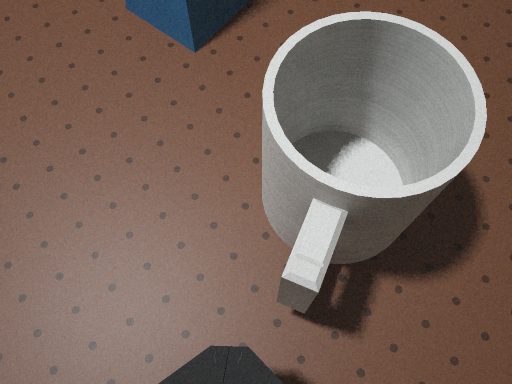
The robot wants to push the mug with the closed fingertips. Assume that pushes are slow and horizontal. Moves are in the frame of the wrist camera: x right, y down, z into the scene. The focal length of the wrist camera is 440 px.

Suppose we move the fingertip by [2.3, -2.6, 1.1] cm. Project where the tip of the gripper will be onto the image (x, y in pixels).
[299, 266]

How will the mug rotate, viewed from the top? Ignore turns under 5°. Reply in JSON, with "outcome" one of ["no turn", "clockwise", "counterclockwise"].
{"outcome": "no turn"}

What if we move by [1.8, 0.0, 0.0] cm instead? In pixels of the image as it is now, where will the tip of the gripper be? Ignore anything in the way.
[285, 354]

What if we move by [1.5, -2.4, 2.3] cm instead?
[274, 267]
